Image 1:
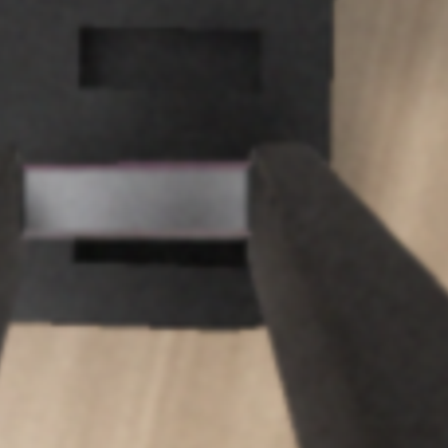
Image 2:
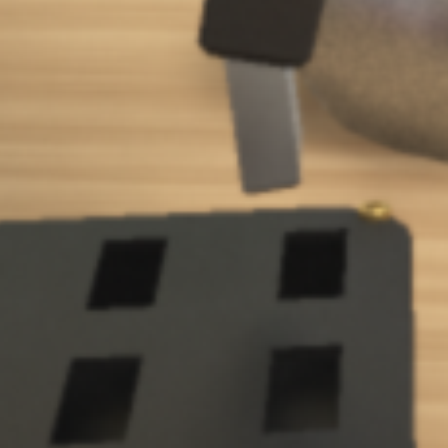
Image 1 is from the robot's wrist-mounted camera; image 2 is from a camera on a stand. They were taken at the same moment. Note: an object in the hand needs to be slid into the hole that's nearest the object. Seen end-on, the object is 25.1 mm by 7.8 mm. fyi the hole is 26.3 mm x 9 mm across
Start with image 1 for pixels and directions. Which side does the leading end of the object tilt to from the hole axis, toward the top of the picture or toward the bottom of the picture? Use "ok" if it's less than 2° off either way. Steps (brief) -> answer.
Leading end at (145, 207)
20 mm back along its center line: (138, 202)
If it were straight, that would be at (133, 221)
The difference has a component of 19.1 px toward the top of the picture
At about 8.73 px/mm, that's 19.1 / 8.73 = 2.2 mm
Its rear end leans asin(2.2 / 20) = 6° that way, so its leading end points toward the bottom of the picture
Answer: down

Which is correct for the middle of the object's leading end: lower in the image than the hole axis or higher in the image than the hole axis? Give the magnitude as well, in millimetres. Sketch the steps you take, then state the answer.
Leading end at (145, 207), hole at (165, 234)
Gap along the axis ≈ 15.2 mm
Pushed straight in, it lands at (152, 198)
Its miss has a component of 35.6 px toward the top of the picture
Scale that way ≈ 6.98 px/mm
Offset = 35.6 / 6.98 = 5.1 mm
Answer: 5.1 mm higher

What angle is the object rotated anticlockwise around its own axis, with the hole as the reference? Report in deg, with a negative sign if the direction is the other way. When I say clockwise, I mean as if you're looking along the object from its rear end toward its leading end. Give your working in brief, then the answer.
Across its leading end, its midline runs from (144, 183) to (145, 231)
Matched to the hole, that would run from (145, 183) to (144, 231)
So it's rolled about 2° anticlockwise
Answer: +2

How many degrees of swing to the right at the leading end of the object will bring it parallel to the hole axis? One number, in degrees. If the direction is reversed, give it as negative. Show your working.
Leading end at (145, 207)
20 mm back along its center line: (138, 202)
If it were straight, that would be at (133, 221)
The difference has a component of 5.3 px to the right
At about 8.69 px/mm, that's 5.3 / 8.69 = 0.6 mm
Its rear end leans asin(0.6 / 20) = 2° that way, so its leading end points to the left
Answer: +2
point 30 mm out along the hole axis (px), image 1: (151, 260)
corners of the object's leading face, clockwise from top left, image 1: (55, 183), (234, 182), (235, 231), (55, 231)
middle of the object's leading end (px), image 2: (273, 164)
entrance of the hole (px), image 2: (313, 263)
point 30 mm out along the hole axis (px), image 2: (309, 54)
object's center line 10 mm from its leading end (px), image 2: (263, 94)
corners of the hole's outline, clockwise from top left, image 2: (284, 231), (347, 228), (344, 297), (276, 300)
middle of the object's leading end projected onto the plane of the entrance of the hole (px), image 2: (275, 270)
